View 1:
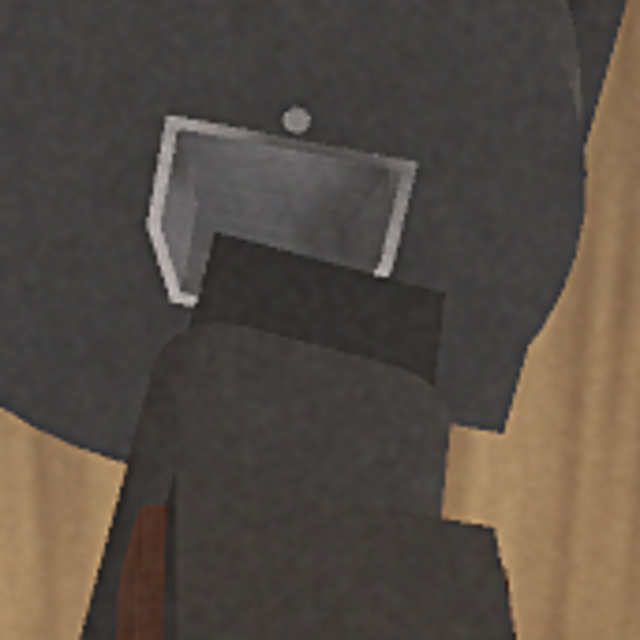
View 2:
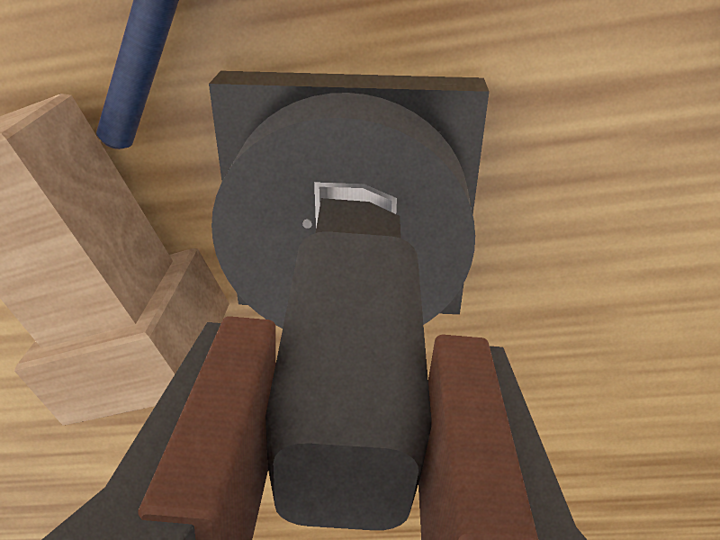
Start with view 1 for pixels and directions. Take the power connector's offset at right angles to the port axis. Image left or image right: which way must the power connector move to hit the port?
Image left

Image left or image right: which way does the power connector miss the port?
Image right

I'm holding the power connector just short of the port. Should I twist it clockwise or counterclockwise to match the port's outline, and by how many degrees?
Counterclockwise, 3 degrees.

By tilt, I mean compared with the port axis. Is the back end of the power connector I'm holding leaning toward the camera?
No.

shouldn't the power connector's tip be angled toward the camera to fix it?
no

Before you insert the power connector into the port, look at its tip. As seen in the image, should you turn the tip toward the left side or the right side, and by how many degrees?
The left side, 3 degrees

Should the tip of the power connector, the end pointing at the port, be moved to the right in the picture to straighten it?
No

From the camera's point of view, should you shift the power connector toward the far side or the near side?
The near side

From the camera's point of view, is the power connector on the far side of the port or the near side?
The far side

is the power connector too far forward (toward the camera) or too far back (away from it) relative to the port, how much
too far back, 2 mm
